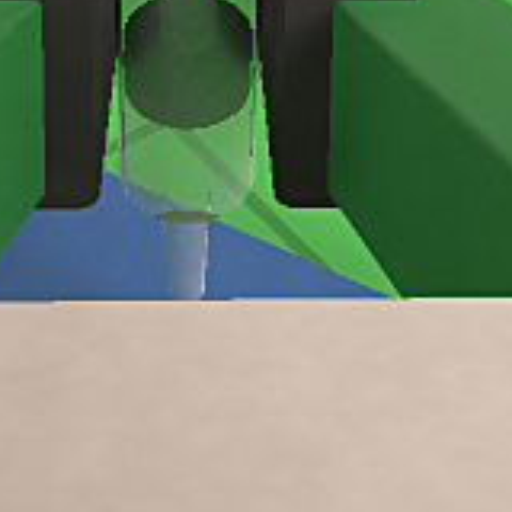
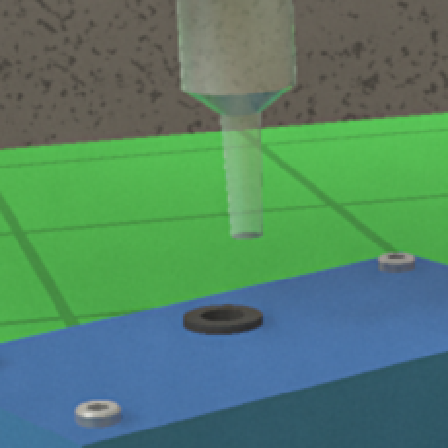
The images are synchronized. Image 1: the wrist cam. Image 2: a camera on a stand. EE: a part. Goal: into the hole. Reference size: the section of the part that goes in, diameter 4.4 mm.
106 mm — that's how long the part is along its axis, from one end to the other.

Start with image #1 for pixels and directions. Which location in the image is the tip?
[186, 289]
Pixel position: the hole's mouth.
[148, 398]
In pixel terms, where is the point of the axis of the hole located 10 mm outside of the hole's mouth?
[148, 333]
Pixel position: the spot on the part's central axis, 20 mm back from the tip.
[187, 149]
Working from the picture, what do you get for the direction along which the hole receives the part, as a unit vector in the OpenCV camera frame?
[-0.06, 0.81, 0.59]
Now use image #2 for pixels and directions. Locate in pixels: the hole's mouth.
[222, 315]
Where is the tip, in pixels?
[247, 235]
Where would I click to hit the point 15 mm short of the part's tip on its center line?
[240, 102]
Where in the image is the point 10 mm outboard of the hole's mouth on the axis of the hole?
[219, 230]
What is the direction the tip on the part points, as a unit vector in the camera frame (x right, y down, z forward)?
[0.07, 0.97, 0.25]
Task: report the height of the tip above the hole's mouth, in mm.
10.7
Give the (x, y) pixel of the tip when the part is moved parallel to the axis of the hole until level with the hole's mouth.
[250, 327]
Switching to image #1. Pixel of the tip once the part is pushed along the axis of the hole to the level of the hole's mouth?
[184, 358]
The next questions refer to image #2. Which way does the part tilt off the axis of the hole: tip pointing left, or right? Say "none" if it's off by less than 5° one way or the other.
none
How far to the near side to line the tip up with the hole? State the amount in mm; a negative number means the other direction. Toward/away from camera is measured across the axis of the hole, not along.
-5.4
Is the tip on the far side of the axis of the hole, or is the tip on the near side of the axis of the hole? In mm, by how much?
5.4 mm to the near side
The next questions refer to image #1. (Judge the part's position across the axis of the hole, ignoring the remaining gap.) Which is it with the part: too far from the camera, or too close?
Too far from the camera, 5.0 mm.
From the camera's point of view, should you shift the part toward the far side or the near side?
The near side
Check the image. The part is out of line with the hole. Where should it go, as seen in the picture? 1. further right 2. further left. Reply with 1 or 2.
2
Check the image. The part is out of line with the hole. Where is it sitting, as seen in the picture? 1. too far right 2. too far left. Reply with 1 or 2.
1
